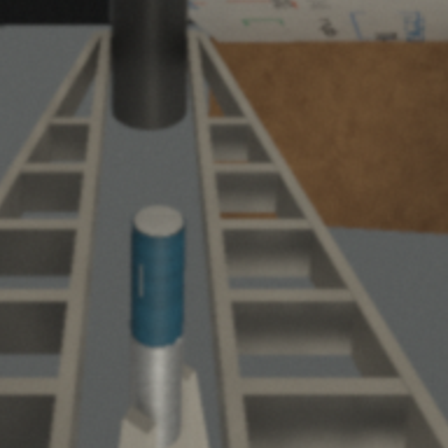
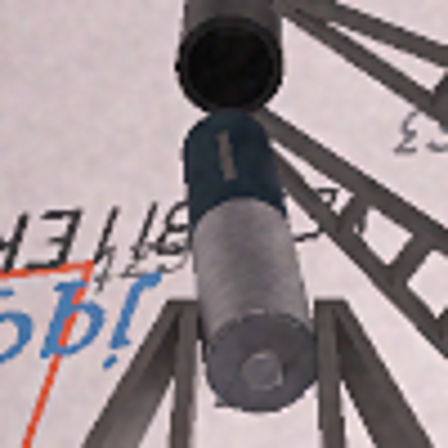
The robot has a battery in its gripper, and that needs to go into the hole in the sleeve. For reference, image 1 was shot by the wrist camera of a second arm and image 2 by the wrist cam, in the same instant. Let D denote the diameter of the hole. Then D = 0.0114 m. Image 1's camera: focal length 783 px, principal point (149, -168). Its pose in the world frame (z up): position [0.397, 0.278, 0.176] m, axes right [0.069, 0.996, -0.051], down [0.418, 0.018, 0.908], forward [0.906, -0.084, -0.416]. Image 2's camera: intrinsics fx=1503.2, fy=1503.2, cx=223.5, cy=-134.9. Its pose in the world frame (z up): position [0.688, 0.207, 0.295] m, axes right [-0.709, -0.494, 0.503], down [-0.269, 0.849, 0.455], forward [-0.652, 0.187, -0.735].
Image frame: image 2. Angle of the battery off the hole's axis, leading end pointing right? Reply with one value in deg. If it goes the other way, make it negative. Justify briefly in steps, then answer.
Leading end at (226, 150)
30 mm back along its center line: (248, 283)
If it were straight, that would be at (221, 271)
The difference has a component of 27.9 px right
At about 10.28 px/mm, that's 27.9 / 10.28 = 2.7 mm
Its rear end leans asin(2.7 / 30) = 5° that way, so its leading end points left
=> -5

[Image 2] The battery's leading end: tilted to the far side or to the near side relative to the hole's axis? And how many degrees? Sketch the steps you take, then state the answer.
If it were straight, the battery would be seen about 23° from end-on
It's seen about 25° from end-on
Its rear end leans 25 - 23 = 2° to the far side, so its leading end points to the near side
=> 2 degrees to the near side

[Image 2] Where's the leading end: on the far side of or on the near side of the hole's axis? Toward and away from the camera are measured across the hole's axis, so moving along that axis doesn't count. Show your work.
Image 2: leading end at (226, 150), hole at (229, 67)
Image 1: leading end at (158, 220), hole at (149, 108)
Let g be the gap along the axis, d the offset away from image 2's camera, and s the offset to the right in image 2
s ≈ 0.1 mm
In image 2 it looks 9.7 mm out along the axis: 0.33 g + 0.94 d = 9.7
In image 1 it looks 20.2 mm out along the axis: 0.85 g + 0.28 d + 0.44 s = 20.2
Solving: g = 23.0 mm, d = 2.3 mm
=> far side

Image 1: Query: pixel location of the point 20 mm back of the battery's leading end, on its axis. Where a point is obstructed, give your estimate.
(157, 316)

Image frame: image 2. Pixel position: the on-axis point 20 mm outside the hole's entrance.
(227, 123)

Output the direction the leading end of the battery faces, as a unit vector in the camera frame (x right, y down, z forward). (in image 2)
[-0.07, -0.25, 0.97]

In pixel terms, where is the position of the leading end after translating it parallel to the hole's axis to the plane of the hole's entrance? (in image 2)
(229, 82)

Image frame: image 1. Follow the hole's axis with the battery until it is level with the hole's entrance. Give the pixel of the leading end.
(159, 112)
